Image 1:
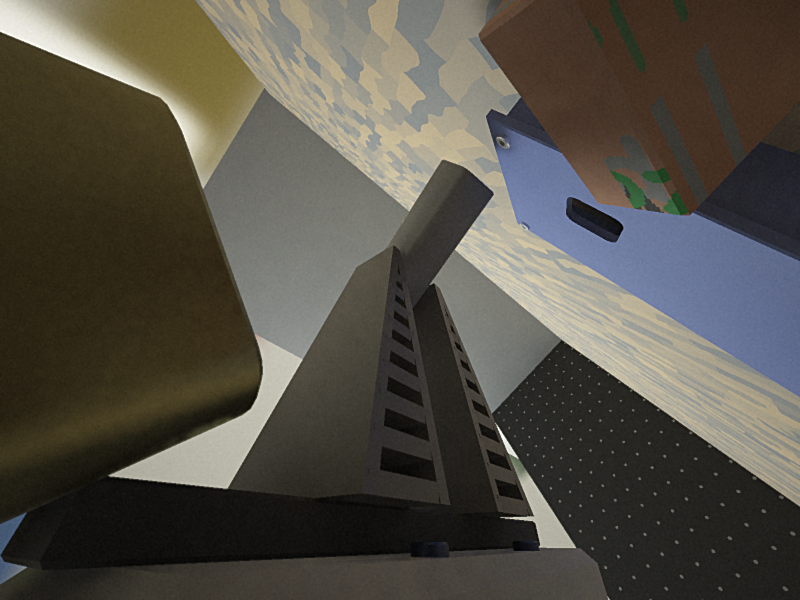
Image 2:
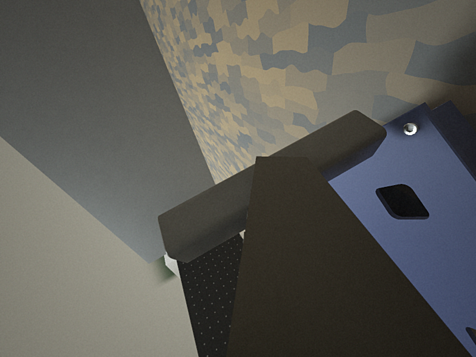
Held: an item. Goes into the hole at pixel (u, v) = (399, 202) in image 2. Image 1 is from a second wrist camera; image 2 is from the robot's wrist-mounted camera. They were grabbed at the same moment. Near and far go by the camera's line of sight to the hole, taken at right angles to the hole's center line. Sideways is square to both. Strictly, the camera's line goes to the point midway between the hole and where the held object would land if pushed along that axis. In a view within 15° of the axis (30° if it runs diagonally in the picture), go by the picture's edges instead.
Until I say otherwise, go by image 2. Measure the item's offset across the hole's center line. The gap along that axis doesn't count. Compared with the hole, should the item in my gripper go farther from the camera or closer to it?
It should go farther from the camera.

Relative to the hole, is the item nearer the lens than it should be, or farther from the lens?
Nearer

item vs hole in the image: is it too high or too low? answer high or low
high

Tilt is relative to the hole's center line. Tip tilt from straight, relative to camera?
8° toward the camera.

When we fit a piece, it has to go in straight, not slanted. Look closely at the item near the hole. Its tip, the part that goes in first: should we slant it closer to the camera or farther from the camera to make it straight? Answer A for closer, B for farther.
B

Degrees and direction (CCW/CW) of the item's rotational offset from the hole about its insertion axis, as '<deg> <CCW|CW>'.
25 CCW
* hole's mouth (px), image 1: [592, 220]
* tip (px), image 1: [468, 176]
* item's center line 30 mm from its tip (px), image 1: [411, 260]
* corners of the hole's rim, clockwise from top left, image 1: [567, 193], [625, 224], [614, 245], [565, 217]
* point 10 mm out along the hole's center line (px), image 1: [566, 249]
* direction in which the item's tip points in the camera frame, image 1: [0.55, -0.79, -0.28]
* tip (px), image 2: [362, 133]
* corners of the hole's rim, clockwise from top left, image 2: [372, 189], [407, 182], [433, 219], [392, 219]
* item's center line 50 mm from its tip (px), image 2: [244, 200]
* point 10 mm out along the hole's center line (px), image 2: [383, 214]
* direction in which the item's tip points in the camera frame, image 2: [0.87, -0.48, 0.09]
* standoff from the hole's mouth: 10.3 mm
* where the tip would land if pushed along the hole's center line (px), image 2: [381, 123]
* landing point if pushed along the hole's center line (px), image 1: [491, 146]
